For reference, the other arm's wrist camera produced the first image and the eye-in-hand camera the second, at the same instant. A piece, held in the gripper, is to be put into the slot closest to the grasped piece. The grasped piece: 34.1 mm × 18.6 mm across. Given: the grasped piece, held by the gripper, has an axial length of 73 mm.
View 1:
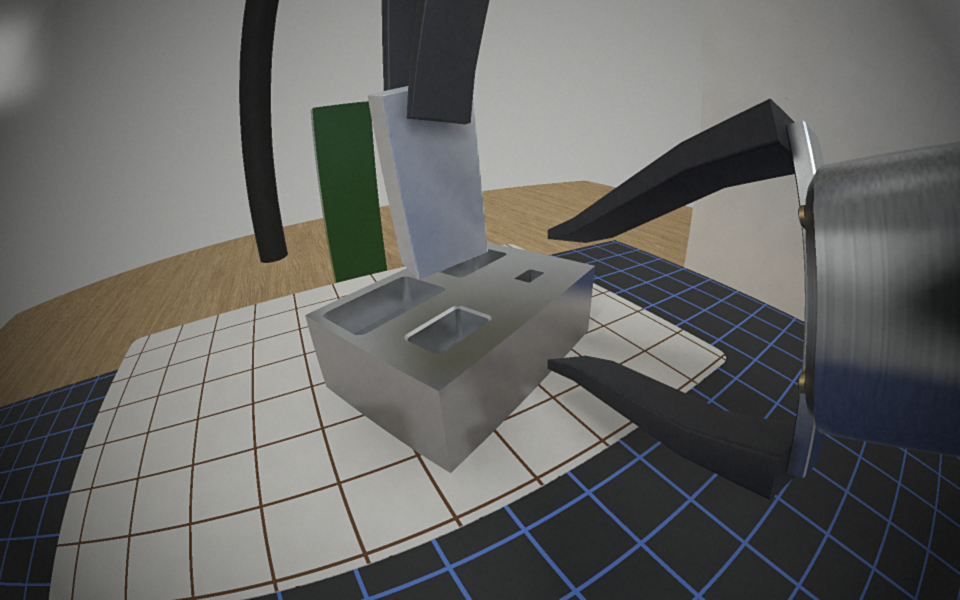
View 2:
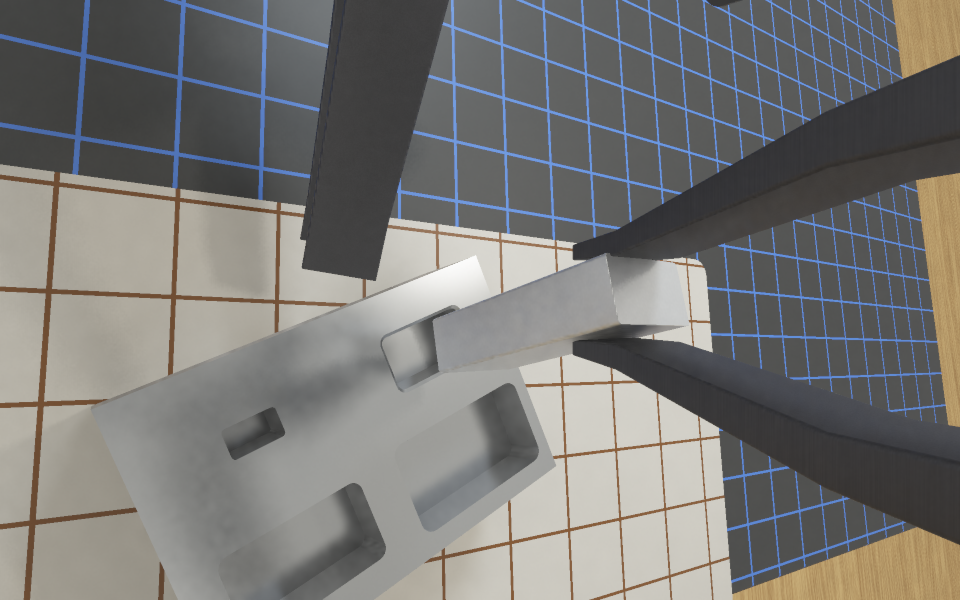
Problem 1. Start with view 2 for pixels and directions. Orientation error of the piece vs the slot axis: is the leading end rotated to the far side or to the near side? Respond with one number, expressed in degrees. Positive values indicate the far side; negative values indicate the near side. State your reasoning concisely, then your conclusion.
Leading end at (473, 345)
50 mm back along its center line: (582, 311)
If it were straight, that would be at (567, 333)
The difference has a component of 20.5 px to the far side
At about 2.57 px/mm, that's 20.5 / 2.57 = 8.0 mm
Its tail end leans asin(8.0 / 50) = 9° that way, so its leading end points to the near side
=> -9

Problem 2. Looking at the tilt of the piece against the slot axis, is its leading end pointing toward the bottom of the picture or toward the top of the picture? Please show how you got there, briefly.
Leading end at (473, 345)
50 mm back along its center line: (582, 311)
If it were straight, that would be at (567, 333)
The difference has a component of 20.3 px toward the top of the picture
At about 3.46 px/mm, that's 20.3 / 3.46 = 5.9 mm
Its tail end leans asin(5.9 / 50) = 7° that way, so its leading end points toward the bottom of the picture
=> down

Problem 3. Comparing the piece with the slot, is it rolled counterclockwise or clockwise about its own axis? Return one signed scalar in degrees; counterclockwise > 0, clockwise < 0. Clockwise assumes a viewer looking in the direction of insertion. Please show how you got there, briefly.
Across its leading end, its midline runs from (469, 319) to (477, 371)
Matched to the slot, that would run from (463, 321) to (483, 369)
So it's rolled about 21° clockwise
=> -21

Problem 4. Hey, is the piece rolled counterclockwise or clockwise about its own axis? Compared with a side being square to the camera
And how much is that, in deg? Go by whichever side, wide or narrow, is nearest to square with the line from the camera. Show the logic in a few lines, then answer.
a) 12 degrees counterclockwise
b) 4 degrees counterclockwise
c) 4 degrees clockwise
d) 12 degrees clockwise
Across its leading end, its midline runs from (469, 319) to (477, 371)
Square to the camera, that would run from (465, 320) to (481, 370)
So it's rolled about 12° clockwise
=> d

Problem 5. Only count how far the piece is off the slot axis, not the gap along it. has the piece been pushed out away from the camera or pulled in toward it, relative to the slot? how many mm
pulled in toward the camera, 1.4 mm

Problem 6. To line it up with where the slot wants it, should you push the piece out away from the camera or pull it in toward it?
Push out

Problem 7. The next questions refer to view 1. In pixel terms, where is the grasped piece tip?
(444, 256)

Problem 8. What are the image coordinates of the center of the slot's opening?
(449, 327)

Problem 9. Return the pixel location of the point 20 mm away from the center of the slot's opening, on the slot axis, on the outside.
(445, 288)

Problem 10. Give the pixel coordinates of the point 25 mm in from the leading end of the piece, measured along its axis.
(436, 204)

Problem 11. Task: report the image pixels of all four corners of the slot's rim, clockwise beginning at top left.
(404, 337), (457, 305), (491, 317), (439, 353)

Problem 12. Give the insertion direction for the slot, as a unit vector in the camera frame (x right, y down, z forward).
[0.02, 0.89, 0.45]

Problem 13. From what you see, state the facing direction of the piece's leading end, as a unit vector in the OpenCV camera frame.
[0.08, 0.79, 0.61]

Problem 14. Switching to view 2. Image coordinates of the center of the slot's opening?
(430, 347)

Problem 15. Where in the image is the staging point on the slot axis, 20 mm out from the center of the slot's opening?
(455, 344)

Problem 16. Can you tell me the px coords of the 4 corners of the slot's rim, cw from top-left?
(381, 340), (456, 306), (475, 353), (402, 391)

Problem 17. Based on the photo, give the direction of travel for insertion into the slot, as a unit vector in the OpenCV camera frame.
[-0.54, 0.13, 0.83]

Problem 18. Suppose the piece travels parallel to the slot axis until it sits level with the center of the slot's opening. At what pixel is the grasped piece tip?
(427, 350)

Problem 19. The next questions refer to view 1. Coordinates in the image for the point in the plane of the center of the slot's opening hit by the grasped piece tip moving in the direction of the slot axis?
(450, 325)

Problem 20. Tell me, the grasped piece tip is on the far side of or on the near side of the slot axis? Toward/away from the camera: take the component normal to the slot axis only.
far side

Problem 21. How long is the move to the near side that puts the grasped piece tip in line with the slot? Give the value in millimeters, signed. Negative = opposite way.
+1.7

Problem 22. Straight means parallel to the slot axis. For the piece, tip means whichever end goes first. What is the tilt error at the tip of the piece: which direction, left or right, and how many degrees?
Right, 5°

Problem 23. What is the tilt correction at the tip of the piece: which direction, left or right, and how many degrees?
Left, 5°
